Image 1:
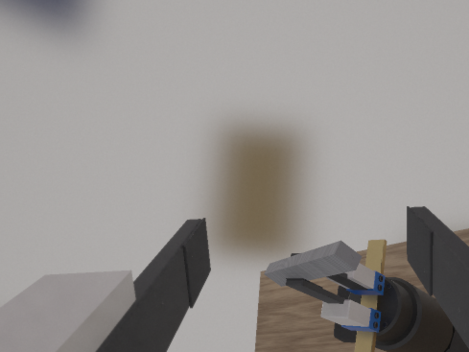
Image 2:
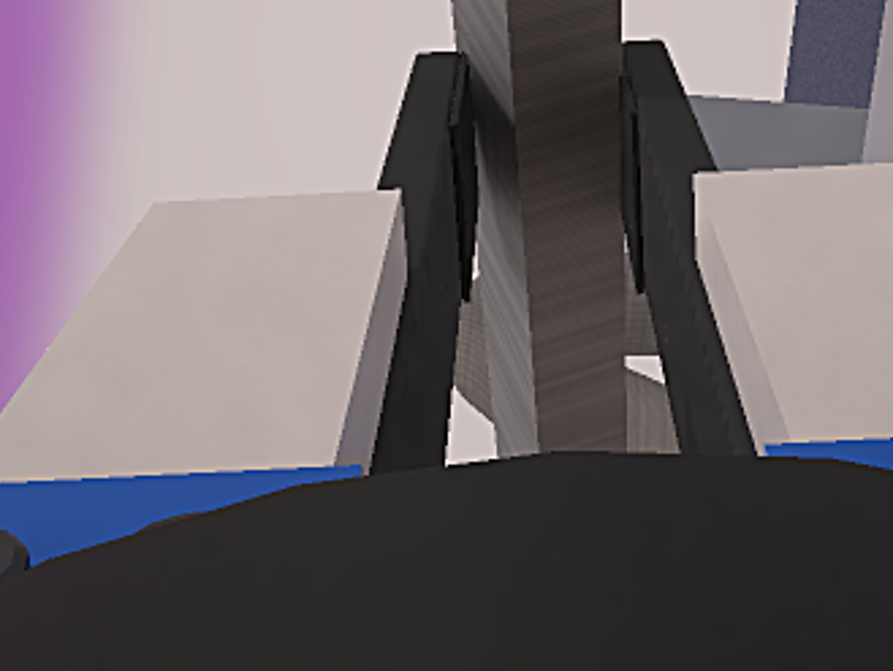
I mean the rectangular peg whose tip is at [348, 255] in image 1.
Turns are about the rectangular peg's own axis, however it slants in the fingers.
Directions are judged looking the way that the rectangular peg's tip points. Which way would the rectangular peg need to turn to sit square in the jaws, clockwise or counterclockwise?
clockwise
